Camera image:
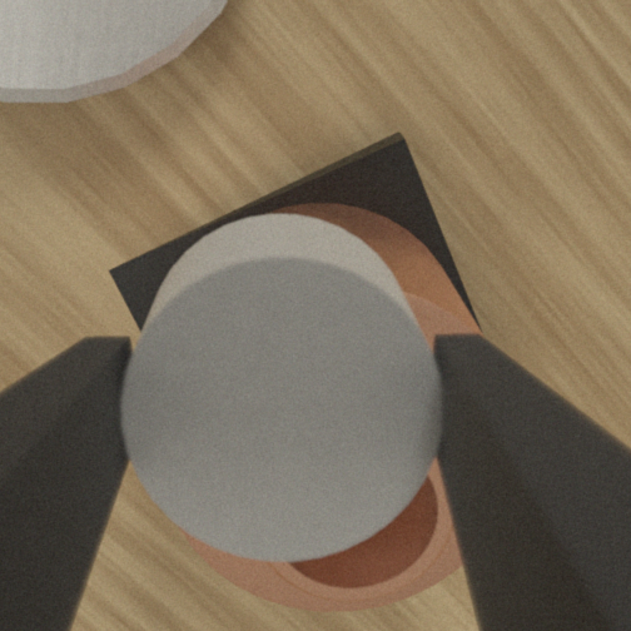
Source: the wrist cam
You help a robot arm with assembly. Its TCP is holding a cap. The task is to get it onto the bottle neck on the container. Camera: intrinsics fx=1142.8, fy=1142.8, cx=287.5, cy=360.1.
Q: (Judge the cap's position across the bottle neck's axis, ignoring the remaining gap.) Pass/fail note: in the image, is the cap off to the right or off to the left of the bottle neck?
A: Off to the left
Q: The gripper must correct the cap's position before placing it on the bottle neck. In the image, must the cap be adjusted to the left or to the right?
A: To the right
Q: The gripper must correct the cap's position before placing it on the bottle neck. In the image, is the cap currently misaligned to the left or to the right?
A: To the left
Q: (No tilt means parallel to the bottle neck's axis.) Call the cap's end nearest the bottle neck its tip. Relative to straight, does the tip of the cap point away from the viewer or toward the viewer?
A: away
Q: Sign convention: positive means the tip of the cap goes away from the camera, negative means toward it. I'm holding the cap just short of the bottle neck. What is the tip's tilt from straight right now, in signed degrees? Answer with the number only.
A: 5.1
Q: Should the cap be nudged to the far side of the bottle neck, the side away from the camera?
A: Yes
